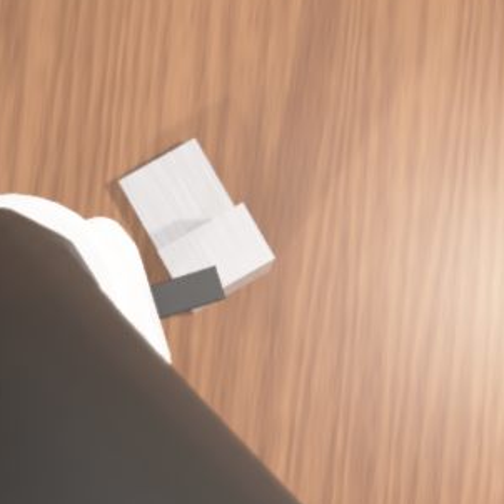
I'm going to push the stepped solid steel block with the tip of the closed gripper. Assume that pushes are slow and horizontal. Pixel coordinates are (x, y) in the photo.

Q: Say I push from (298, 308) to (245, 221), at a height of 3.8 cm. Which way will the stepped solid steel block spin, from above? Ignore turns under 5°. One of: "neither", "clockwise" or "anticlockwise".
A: anticlockwise
